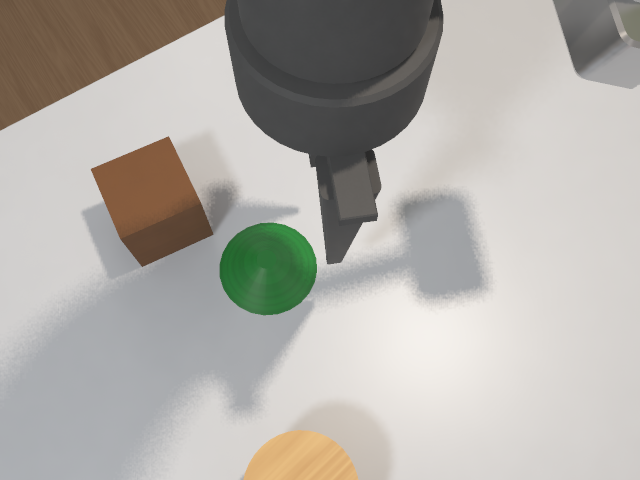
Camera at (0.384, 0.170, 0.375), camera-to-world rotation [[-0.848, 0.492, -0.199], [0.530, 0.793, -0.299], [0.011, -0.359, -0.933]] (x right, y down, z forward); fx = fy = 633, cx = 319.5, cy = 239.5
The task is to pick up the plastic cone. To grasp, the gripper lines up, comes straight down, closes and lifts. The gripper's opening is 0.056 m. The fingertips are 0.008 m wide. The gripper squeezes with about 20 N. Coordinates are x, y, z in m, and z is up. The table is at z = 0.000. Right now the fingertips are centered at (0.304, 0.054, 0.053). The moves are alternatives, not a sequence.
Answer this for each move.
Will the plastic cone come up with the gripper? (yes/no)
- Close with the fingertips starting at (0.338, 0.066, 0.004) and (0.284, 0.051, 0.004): no
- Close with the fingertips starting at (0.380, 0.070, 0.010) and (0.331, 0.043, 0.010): no
